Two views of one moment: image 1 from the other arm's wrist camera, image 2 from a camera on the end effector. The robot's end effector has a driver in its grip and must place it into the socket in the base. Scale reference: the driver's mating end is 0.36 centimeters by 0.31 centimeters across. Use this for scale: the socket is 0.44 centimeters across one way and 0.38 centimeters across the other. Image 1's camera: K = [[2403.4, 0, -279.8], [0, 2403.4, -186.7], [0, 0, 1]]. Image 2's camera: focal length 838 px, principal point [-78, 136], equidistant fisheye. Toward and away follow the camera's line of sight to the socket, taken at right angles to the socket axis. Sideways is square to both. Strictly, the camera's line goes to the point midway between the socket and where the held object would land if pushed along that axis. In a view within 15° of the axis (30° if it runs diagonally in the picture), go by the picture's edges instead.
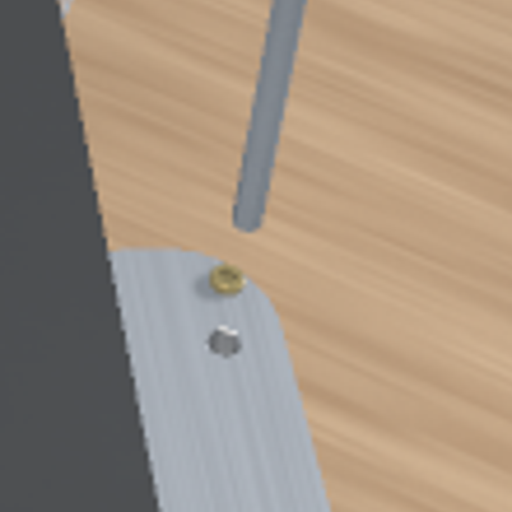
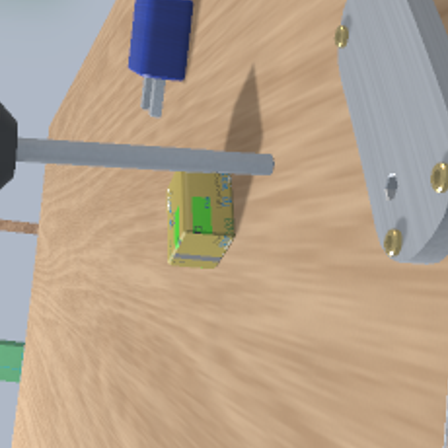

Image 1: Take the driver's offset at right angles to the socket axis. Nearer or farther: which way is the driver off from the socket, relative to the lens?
Nearer
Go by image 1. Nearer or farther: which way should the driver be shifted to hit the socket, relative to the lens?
Farther
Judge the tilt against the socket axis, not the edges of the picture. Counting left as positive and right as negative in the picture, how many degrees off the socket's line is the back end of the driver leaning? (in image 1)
3°
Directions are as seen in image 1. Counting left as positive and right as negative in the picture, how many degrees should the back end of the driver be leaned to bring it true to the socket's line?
-3°
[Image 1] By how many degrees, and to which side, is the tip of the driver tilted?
3° to the right
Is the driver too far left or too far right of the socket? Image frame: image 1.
left
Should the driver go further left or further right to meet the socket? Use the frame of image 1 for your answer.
right
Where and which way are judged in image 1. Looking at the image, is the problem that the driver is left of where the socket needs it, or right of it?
It's left of it.
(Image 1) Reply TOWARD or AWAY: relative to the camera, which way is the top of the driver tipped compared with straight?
AWAY
